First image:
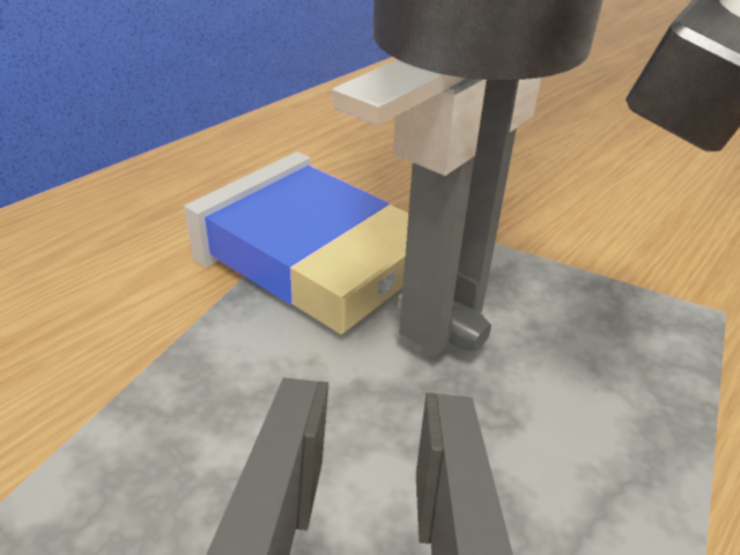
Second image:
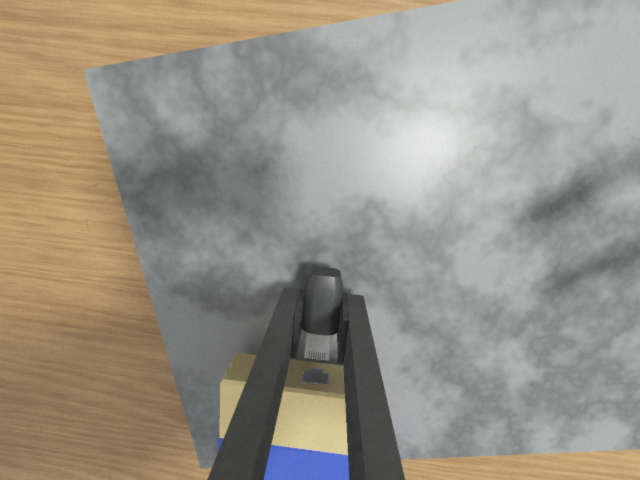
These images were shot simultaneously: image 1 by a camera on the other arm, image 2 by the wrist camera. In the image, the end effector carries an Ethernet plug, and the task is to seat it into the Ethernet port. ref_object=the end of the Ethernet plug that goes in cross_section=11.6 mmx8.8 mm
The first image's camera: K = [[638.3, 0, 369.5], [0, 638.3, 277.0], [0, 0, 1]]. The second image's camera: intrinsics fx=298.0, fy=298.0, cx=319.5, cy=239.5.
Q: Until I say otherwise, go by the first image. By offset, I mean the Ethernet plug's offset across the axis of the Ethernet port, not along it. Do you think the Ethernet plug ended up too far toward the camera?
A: No
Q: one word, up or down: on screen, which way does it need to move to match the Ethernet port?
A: up
